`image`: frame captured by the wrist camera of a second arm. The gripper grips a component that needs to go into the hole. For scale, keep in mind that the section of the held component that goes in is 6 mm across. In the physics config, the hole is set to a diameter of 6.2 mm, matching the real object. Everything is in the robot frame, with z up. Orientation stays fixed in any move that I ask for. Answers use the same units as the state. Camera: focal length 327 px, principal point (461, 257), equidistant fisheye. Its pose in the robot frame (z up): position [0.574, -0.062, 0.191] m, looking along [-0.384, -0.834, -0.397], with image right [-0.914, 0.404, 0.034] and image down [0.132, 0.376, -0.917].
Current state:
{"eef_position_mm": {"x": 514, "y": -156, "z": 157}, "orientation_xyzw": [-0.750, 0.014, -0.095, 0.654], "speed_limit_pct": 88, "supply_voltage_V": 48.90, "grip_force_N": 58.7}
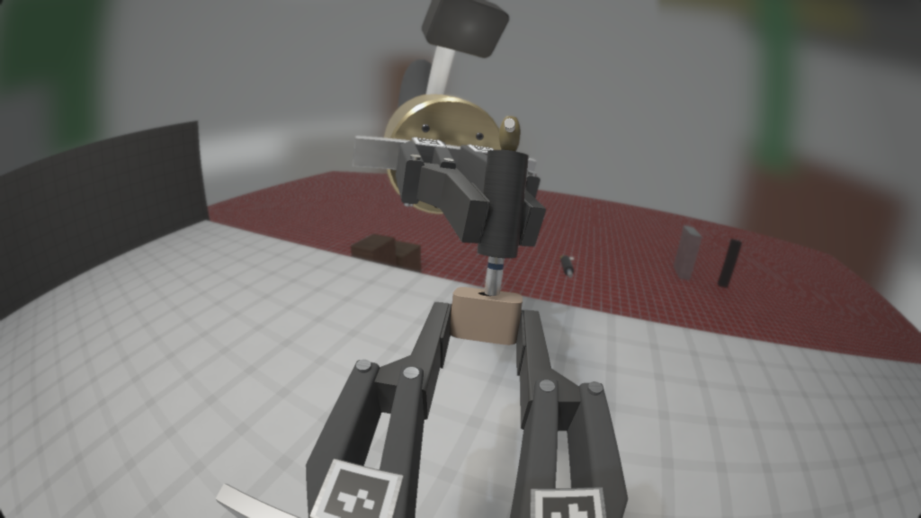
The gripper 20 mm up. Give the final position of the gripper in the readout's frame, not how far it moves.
{"x": 514, "y": -156, "z": 177}
